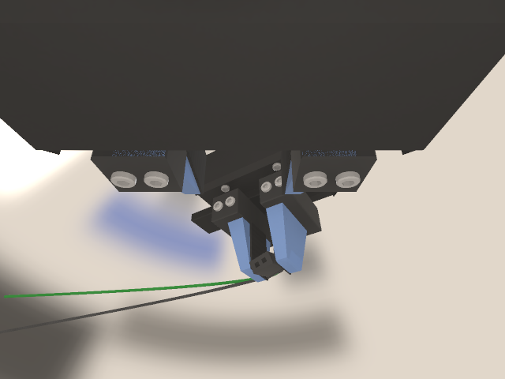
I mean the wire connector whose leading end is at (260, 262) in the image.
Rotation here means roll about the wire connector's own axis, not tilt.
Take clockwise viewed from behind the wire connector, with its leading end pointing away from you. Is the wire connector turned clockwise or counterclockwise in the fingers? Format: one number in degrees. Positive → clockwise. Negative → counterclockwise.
14
